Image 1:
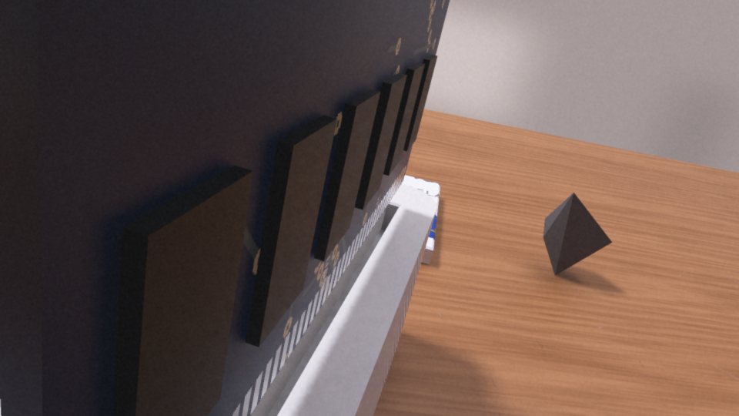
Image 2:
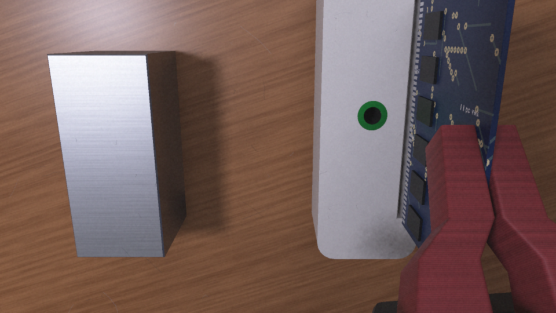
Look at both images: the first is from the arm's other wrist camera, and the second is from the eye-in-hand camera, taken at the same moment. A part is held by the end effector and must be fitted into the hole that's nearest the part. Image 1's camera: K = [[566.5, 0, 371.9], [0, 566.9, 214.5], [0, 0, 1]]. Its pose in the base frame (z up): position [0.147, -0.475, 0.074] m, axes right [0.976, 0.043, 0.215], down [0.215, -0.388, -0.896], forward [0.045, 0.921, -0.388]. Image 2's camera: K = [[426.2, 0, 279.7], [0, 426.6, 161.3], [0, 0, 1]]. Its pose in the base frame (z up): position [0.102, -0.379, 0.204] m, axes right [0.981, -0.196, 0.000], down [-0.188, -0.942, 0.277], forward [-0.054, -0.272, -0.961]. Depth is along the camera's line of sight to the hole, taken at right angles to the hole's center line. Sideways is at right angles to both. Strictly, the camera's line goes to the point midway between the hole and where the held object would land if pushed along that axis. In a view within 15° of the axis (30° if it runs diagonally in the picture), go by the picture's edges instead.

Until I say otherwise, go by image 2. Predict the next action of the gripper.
It's lined up and straight, so push it straight in.
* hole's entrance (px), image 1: (320, 321)
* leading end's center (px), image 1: (327, 286)
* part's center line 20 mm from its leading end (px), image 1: (363, 122)
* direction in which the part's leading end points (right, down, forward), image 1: [-0.22, 0.90, 0.39]
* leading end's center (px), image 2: (412, 118)
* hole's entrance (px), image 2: (408, 115)
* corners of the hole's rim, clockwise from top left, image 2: (415, 0), (421, 0), (403, 215), (397, 215)
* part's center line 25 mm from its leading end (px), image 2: (434, 131)
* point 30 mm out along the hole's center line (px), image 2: (434, 131)
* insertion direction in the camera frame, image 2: [0.00, -0.28, 0.96]
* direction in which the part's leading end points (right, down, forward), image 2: [0.00, -0.27, 0.96]
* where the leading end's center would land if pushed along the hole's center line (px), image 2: (408, 116)
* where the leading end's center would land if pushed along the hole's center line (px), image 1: (319, 322)
